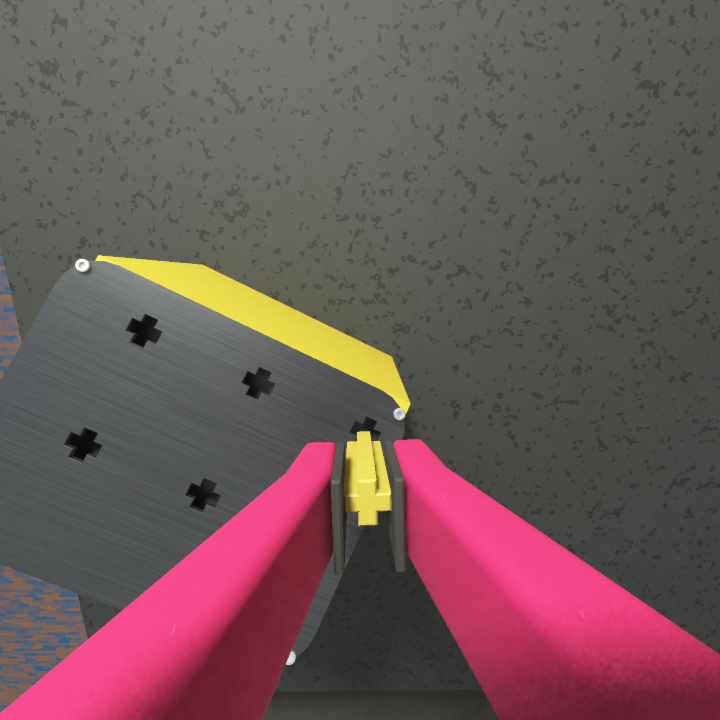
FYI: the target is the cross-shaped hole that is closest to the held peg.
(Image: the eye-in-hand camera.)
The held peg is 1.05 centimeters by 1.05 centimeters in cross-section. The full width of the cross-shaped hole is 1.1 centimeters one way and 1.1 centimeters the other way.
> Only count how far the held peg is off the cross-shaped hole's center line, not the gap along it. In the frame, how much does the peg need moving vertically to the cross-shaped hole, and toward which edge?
1.2 mm, toward the top edge
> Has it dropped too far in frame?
Yes
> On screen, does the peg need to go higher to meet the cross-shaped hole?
Yes
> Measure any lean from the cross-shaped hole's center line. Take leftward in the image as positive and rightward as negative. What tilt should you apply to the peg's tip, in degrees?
6.5°
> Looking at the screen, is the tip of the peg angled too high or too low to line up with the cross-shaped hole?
Too high
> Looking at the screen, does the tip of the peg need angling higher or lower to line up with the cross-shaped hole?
Lower
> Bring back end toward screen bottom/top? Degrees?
Toward screen top, 7.4°
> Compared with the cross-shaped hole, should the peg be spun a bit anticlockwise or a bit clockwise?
clockwise
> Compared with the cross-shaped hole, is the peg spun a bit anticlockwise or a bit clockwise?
anticlockwise
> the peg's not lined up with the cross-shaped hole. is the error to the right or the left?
to the left
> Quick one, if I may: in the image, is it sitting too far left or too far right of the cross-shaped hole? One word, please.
left
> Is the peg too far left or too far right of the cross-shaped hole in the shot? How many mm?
Left, 3.7 mm
